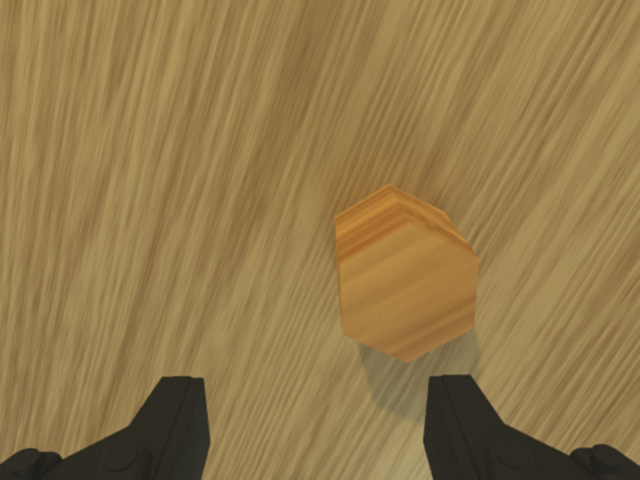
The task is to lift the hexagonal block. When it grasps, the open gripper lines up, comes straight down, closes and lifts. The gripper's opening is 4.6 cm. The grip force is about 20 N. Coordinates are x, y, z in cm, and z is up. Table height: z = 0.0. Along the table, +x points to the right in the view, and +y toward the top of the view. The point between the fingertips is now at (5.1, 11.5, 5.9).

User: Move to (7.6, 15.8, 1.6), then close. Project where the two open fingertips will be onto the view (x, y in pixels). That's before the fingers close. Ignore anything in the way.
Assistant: (323, 163) and (499, 162)

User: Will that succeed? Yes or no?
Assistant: No
